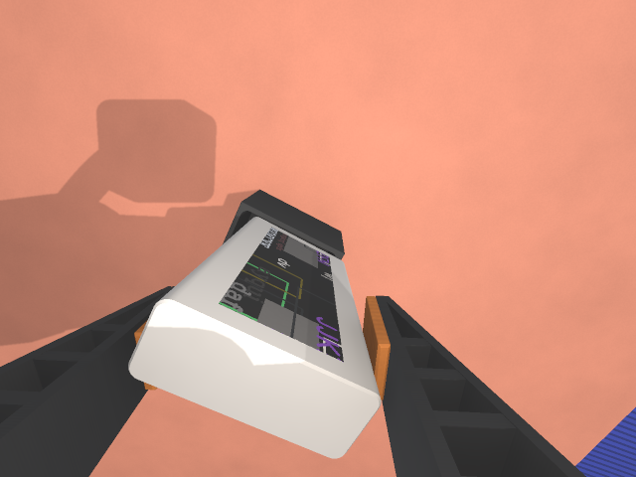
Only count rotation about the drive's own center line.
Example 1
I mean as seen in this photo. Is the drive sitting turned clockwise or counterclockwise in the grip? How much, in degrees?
clockwise, 27°
